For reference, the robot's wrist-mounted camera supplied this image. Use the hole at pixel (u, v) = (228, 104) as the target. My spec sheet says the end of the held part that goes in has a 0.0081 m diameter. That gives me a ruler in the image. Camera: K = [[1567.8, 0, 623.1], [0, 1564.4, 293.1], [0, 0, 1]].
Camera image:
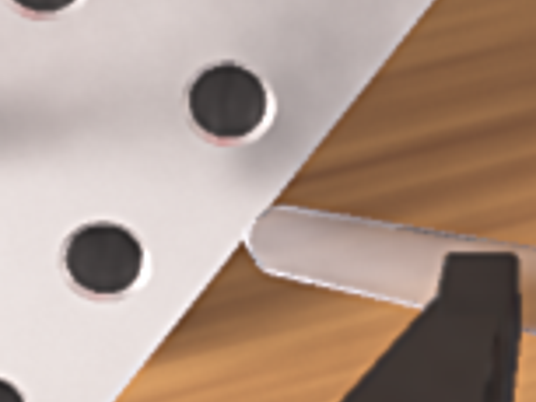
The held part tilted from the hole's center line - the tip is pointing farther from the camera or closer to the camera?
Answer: Farther

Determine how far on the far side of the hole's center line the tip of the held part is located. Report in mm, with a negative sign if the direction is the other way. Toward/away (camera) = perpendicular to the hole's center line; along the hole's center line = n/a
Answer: +13.7

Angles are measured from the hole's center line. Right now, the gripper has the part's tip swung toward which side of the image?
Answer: Left

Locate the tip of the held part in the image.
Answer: x=249, y=233

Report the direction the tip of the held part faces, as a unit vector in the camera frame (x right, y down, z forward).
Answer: [-0.68, -0.13, 0.73]

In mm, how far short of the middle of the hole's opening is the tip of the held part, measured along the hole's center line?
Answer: 7.8 mm

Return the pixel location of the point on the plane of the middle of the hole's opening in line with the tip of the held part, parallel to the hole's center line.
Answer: x=247, y=211
